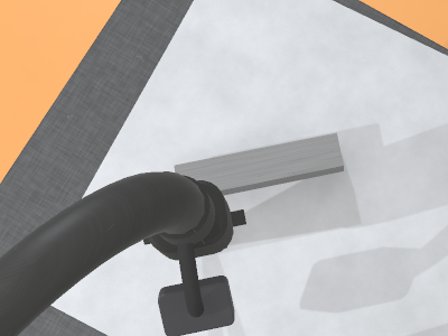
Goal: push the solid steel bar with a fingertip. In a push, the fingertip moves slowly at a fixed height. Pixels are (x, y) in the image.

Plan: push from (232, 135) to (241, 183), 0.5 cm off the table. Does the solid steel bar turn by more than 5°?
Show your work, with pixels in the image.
In the image, it goes mostly down.
The center of mass is at (259, 168).
The push's line passes left of the center of mass.
Pushing down, left of the center of mass, turns it counterclockwise.
Answer: Yes.
